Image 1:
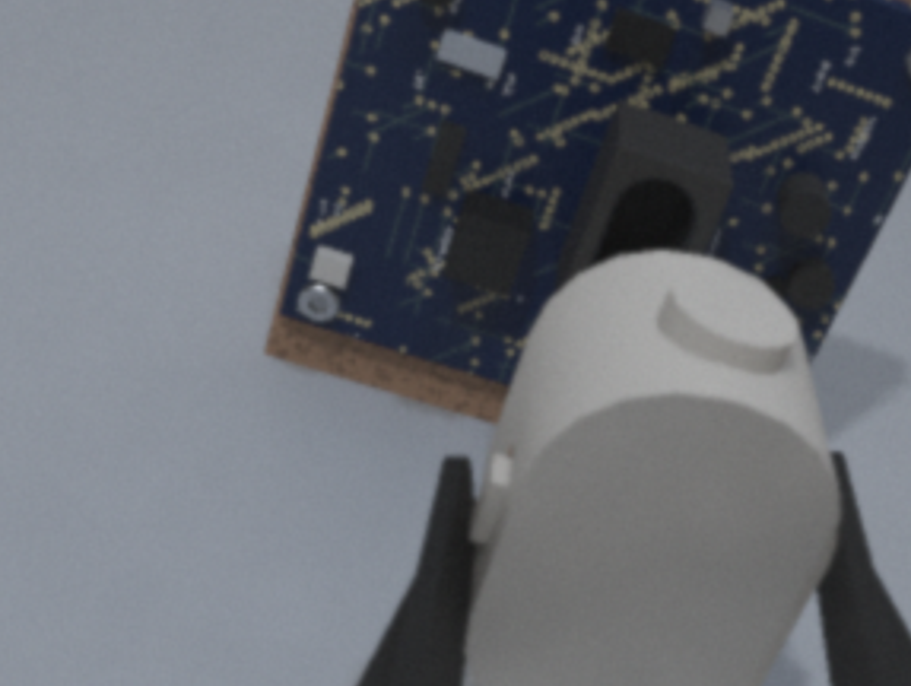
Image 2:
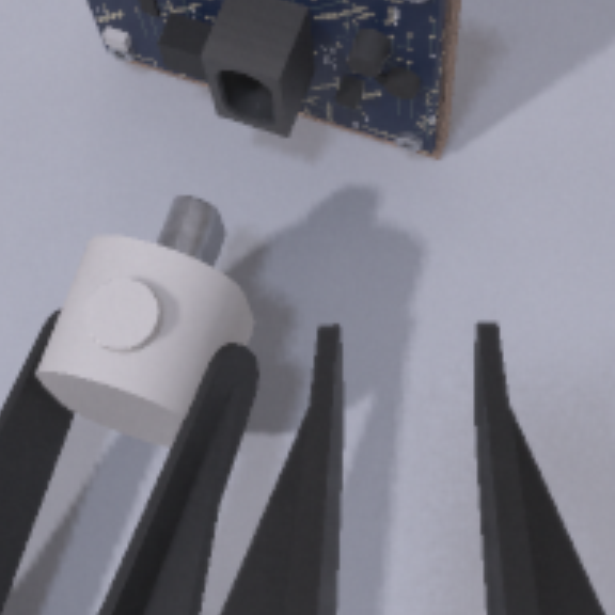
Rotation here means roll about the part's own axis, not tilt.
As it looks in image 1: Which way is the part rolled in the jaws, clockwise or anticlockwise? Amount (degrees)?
Clockwise, 20°
